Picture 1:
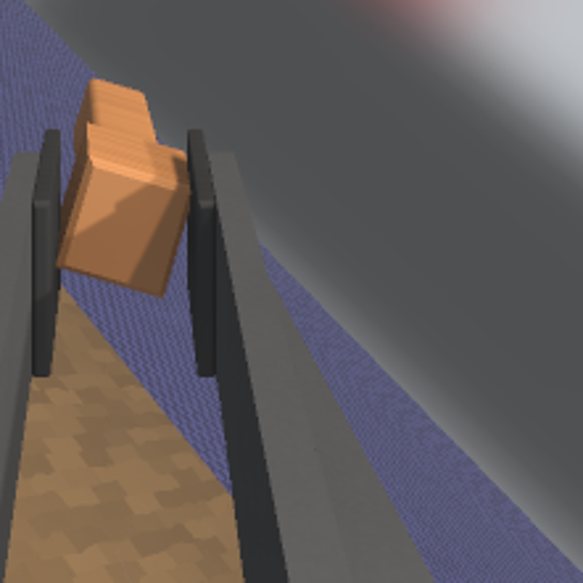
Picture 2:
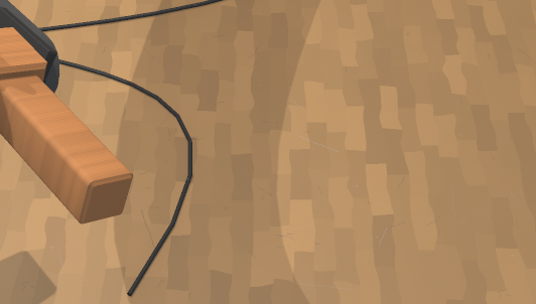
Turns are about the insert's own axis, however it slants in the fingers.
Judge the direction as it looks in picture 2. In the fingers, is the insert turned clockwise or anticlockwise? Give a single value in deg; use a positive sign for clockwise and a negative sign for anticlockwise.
-17

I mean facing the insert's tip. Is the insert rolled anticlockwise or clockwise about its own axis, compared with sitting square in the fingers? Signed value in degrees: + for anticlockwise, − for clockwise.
17

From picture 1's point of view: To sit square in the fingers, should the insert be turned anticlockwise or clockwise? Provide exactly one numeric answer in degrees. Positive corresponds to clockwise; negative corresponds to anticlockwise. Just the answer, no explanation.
-17
